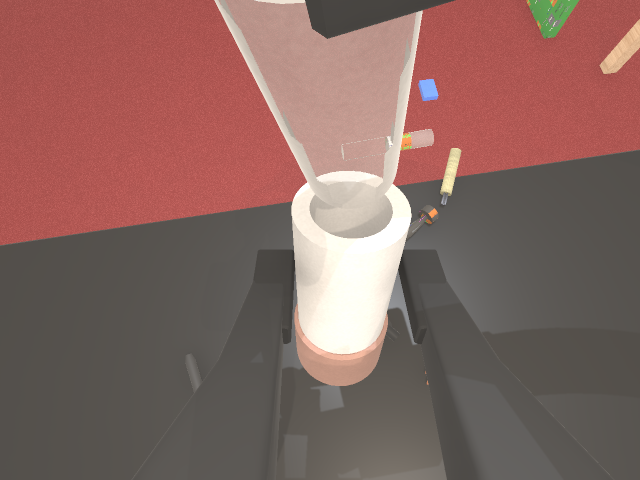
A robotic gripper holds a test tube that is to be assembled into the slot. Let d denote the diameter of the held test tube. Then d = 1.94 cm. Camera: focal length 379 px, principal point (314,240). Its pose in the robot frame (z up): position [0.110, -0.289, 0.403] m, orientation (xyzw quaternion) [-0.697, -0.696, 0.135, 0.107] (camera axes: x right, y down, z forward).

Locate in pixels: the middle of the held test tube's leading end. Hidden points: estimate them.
(350,165)
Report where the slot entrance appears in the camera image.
(350,207)
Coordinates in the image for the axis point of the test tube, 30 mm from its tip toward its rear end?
(337,82)
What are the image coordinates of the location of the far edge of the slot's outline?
(353,181)
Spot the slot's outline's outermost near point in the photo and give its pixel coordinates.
(348,238)
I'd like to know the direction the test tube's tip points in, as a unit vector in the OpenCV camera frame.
[0.15, 0.18, 0.97]
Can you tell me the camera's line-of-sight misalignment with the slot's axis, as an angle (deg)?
47°
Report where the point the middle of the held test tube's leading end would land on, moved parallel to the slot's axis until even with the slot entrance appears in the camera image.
(346,215)
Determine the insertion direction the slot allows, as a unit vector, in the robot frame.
[0.38, -0.03, -0.93]
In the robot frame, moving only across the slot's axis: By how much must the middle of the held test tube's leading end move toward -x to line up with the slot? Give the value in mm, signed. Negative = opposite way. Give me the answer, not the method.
2.3
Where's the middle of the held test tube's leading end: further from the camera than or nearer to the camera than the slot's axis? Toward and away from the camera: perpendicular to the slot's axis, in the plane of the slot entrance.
Nearer
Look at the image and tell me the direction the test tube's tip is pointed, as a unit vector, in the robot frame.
[-0.16, 0.11, -0.98]
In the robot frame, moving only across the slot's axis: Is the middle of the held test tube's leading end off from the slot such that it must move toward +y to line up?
Yes
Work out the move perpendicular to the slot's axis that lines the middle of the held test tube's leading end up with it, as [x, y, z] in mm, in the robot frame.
[-2.3, 1.2, -1.0]
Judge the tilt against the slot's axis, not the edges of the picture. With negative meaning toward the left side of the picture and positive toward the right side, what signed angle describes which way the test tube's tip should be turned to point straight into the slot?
-5°
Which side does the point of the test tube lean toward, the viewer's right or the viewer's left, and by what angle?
The viewer's right, 5°
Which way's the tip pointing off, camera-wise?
Away from the camera.
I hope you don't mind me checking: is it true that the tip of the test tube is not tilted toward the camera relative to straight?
Yes
